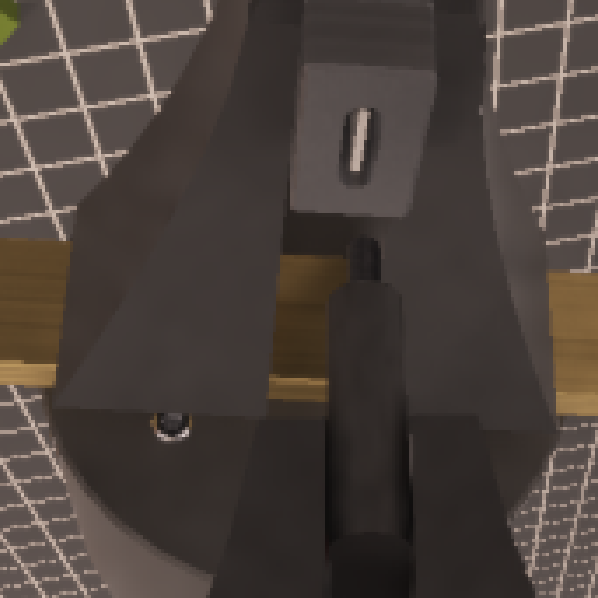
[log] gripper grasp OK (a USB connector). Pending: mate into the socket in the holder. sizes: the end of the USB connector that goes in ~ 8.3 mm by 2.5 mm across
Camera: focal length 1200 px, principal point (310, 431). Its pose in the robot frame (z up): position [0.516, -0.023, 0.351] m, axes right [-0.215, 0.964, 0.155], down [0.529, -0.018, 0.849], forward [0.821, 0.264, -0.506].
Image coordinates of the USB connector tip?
(364, 269)

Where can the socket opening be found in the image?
(359, 148)

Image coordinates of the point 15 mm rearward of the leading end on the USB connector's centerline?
(367, 428)

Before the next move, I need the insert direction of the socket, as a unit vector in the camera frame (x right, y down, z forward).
[0.01, -0.84, 0.54]

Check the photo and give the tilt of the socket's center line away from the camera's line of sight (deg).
44°

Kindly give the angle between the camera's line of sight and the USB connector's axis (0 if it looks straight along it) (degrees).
49°

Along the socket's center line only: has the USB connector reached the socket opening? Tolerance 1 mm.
no

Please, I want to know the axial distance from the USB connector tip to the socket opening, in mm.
10.0 mm

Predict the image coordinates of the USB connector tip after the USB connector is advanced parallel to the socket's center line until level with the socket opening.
(362, 178)

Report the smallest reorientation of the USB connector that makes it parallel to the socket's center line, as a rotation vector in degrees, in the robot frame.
[0, 0, 0]

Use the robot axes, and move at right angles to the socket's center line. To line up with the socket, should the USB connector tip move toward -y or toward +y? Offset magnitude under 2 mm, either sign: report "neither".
neither

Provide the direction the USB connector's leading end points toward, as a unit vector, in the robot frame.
[0.00, 0.17, -0.99]

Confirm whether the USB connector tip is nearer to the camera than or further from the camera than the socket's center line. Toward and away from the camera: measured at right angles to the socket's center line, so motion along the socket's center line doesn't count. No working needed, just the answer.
further

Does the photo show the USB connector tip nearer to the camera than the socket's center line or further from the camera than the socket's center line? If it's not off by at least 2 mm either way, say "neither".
further

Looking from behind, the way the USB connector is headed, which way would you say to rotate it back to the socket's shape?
Clockwise.

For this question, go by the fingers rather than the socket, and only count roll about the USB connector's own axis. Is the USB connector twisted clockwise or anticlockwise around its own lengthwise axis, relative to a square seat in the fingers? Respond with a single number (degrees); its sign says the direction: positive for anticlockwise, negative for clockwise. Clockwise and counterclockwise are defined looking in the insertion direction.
0

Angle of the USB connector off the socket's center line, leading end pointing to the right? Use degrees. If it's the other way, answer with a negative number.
0

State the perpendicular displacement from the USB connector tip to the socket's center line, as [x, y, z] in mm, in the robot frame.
[-3.1, -1.1, -0.2]

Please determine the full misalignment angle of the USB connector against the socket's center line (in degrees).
0°
